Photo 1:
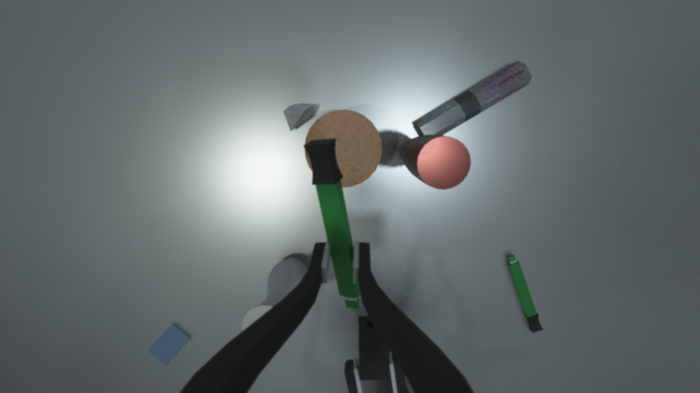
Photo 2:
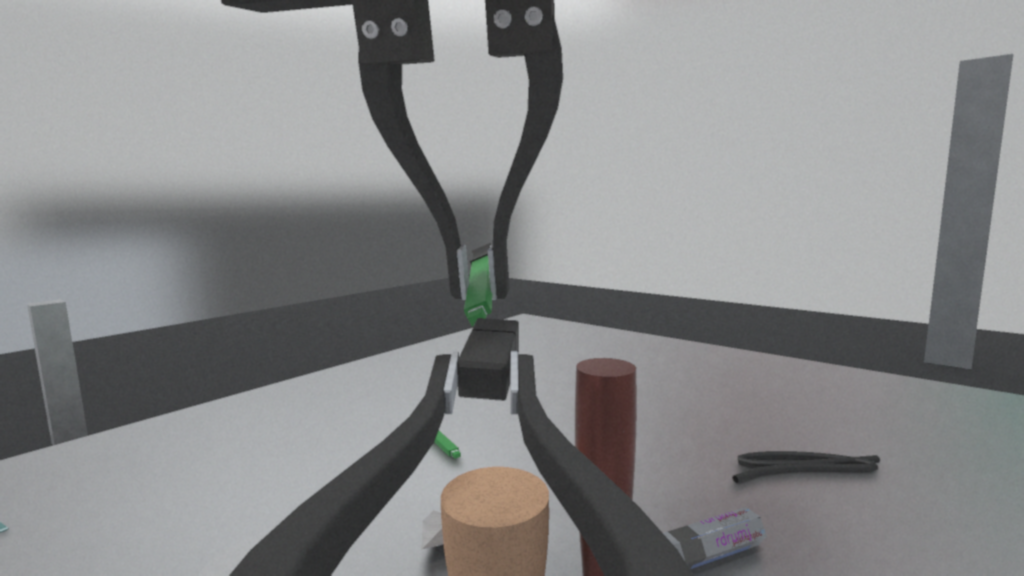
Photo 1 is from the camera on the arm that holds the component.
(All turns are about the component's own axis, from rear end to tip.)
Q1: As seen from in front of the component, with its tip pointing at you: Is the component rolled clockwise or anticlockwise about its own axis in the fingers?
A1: anticlockwise
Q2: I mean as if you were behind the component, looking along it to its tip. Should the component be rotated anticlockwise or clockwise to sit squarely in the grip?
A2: anticlockwise
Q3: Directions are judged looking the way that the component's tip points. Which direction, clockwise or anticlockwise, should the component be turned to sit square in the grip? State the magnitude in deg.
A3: anticlockwise, 20.3°
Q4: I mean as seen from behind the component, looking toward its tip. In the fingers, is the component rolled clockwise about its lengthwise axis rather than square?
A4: yes
